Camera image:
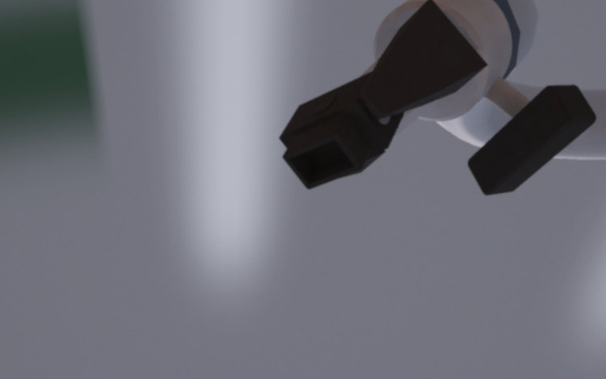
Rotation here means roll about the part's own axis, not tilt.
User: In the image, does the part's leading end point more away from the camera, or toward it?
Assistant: toward
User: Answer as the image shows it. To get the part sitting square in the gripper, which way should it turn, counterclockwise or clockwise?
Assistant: counterclockwise
